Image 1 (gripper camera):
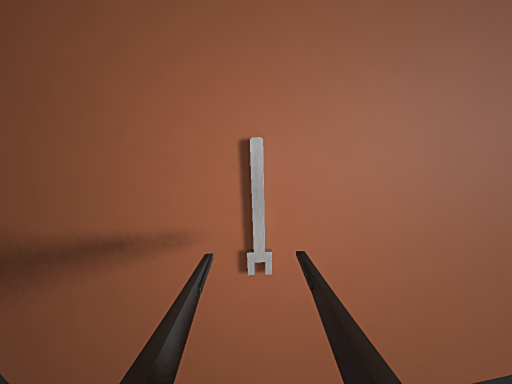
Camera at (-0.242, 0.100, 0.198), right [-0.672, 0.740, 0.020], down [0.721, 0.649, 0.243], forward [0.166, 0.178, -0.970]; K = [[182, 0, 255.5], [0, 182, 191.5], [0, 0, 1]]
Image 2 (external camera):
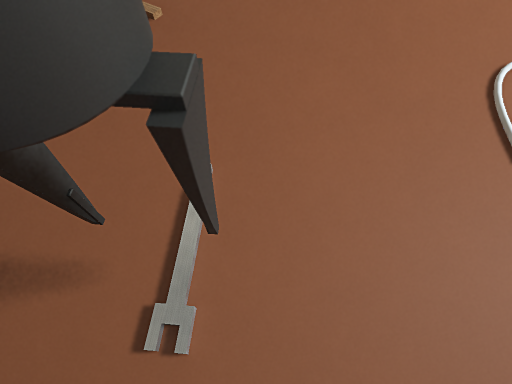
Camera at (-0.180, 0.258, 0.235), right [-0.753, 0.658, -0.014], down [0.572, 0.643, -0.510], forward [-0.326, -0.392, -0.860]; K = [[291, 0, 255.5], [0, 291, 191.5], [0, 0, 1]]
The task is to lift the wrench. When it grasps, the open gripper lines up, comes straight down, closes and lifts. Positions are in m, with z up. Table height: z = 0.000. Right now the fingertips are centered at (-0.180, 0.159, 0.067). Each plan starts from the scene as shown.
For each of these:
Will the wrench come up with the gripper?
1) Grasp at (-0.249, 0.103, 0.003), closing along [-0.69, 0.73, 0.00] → Yes
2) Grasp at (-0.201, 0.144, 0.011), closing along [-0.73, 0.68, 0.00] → No
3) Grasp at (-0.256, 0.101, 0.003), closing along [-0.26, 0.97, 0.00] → No
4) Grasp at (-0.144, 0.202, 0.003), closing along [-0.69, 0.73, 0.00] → Yes
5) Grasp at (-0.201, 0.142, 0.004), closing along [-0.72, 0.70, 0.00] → Yes
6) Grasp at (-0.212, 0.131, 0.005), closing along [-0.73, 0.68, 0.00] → Yes
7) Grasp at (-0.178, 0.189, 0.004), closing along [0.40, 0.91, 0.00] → No
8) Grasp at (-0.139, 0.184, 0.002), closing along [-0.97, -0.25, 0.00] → No
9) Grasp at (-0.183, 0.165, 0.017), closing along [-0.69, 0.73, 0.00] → No
